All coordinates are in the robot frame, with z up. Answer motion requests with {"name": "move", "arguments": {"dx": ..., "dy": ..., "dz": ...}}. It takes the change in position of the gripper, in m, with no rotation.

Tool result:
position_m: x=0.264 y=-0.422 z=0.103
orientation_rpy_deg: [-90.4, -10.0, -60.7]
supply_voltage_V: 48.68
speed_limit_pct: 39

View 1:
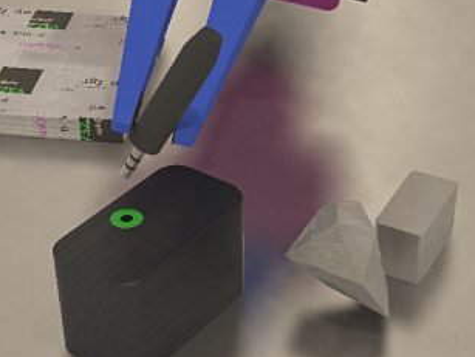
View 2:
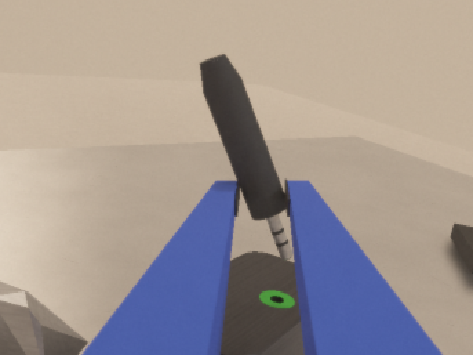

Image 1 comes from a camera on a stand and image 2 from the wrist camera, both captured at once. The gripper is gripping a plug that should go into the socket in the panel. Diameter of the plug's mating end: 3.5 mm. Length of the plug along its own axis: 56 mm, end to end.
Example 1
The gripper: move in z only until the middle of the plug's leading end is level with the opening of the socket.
{"name": "move", "arguments": {"dx": 0.000, "dy": 0.000, "dz": -0.014}}

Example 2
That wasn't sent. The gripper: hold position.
{"name": "move", "arguments": {"dx": 0.000, "dy": 0.000, "dz": 0.000}}
